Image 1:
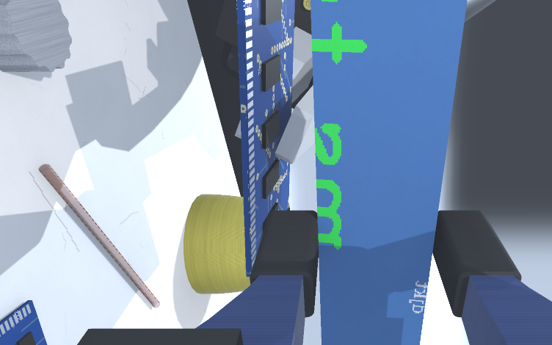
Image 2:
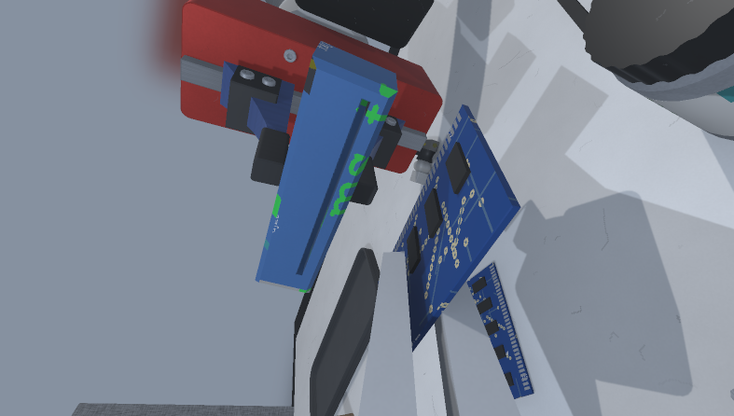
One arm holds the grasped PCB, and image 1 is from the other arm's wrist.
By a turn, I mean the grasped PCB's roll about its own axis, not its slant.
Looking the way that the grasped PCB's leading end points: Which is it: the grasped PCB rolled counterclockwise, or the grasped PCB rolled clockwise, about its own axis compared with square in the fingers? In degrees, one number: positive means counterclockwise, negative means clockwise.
-21
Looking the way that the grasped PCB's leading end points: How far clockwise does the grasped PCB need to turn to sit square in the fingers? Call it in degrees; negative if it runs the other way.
-21
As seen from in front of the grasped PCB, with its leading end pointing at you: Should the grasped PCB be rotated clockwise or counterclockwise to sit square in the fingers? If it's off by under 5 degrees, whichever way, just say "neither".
clockwise
